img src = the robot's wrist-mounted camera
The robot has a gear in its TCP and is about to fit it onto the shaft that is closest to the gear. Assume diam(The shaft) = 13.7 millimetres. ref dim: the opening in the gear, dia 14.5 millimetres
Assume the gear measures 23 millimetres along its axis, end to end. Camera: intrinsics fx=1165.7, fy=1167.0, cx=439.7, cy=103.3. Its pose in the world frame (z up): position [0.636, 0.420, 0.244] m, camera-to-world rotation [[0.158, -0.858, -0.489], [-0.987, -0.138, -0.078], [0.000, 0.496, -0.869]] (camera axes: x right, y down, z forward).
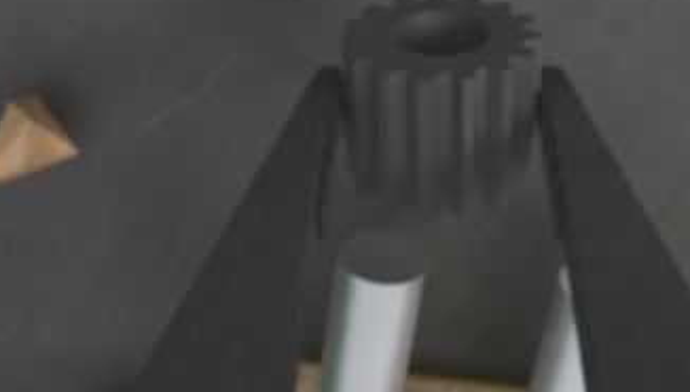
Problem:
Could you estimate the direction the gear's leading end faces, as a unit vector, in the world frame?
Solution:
[-0.99, -0.16, 0.00]
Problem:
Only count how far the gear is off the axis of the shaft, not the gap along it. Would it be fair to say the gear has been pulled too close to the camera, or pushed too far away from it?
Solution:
pushed
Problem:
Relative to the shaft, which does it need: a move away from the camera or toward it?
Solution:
toward
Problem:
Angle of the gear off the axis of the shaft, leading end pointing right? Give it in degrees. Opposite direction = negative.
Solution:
+9
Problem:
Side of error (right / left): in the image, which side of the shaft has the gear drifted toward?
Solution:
Right
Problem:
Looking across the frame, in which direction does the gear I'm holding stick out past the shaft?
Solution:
To the right.
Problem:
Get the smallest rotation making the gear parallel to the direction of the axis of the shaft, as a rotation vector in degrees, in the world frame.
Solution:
[0, 0, -9]
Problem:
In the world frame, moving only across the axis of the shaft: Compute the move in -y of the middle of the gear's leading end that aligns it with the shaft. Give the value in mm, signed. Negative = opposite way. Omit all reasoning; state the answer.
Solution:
-6.8
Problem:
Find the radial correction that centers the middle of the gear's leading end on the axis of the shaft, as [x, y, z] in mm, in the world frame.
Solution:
[0.0, 6.8, 5.6]
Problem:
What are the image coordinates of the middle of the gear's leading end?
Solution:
(441, 165)
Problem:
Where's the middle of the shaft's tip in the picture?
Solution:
(382, 256)
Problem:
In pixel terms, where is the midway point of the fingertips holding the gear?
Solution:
(440, 77)
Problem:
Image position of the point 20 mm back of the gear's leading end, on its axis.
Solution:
(441, 48)
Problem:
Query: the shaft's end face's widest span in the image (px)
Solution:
89 px
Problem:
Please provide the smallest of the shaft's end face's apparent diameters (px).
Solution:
54 px
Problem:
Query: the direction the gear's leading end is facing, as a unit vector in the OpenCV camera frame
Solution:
[0.00, 0.87, 0.49]
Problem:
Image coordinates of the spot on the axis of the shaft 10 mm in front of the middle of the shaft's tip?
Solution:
(391, 203)
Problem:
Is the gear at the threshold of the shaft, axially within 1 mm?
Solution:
No
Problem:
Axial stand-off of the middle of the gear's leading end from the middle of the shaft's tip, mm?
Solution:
14.3 mm
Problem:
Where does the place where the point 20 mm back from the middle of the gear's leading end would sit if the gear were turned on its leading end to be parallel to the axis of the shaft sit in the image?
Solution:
(463, 50)
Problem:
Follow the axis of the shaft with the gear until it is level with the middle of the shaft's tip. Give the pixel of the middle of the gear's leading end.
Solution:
(426, 240)
